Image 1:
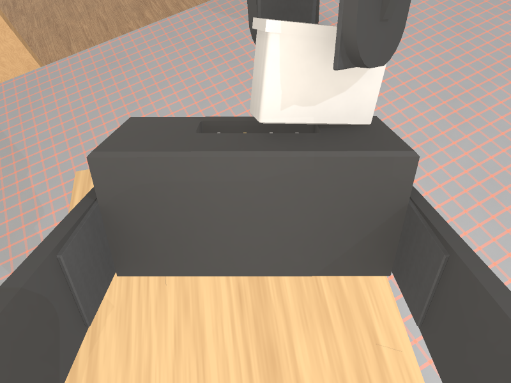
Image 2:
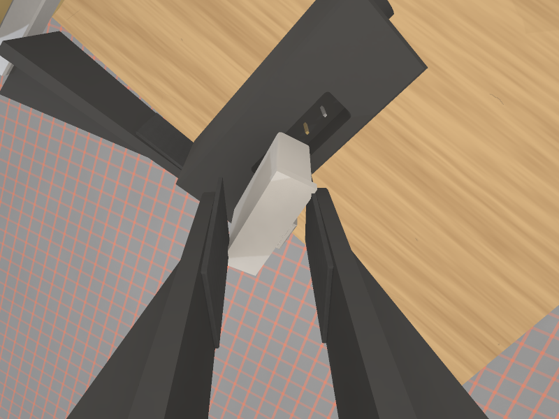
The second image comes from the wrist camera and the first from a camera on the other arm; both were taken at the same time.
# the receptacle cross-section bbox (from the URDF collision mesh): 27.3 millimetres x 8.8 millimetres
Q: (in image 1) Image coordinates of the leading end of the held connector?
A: [310, 118]
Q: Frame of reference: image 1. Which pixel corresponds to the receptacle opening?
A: [258, 126]
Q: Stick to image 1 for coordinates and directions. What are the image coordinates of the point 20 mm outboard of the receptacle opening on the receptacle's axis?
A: [258, 29]
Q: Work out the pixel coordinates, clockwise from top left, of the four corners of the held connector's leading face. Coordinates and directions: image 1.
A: [248, 112], [353, 114], [372, 125], [259, 123]
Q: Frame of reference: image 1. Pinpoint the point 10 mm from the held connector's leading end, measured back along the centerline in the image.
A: [318, 73]
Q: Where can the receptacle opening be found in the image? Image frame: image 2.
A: [299, 143]
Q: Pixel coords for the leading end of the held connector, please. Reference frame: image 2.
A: [269, 180]
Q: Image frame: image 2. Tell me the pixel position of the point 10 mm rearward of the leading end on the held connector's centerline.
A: [267, 203]
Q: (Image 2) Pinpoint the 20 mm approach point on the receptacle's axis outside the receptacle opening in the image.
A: [306, 182]
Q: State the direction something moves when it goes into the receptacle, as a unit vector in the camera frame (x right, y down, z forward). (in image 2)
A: [-0.03, -0.54, 0.84]
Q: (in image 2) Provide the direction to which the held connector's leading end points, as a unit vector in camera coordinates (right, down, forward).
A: [0.03, -0.60, 0.80]
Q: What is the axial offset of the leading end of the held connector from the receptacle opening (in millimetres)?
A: 1.5 mm
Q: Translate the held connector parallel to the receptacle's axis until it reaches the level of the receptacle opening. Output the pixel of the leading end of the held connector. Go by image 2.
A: [269, 177]
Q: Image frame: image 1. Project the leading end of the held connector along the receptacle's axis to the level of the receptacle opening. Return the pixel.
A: [310, 125]
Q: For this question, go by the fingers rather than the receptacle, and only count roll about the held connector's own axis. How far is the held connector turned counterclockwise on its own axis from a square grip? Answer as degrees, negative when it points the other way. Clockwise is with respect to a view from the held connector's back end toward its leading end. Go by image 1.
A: -28.3
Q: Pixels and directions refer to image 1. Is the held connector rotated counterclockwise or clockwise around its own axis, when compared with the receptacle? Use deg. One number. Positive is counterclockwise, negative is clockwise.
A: 15.5
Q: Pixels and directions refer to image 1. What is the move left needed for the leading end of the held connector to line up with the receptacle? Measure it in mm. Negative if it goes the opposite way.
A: 11.8
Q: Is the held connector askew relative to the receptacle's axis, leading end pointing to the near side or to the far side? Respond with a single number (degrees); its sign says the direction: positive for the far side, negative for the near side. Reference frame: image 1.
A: -1.5
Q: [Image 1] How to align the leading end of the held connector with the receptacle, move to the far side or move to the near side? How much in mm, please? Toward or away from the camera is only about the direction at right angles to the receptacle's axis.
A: near side, 2.0 mm
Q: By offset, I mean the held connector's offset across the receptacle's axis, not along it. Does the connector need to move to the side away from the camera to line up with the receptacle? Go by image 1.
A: No
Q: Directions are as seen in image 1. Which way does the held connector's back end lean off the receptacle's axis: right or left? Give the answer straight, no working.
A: right
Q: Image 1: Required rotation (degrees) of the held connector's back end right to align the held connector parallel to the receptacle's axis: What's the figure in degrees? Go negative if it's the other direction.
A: -5.6
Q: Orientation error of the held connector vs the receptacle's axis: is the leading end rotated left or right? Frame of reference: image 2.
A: right
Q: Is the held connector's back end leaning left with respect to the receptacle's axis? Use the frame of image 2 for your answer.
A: yes
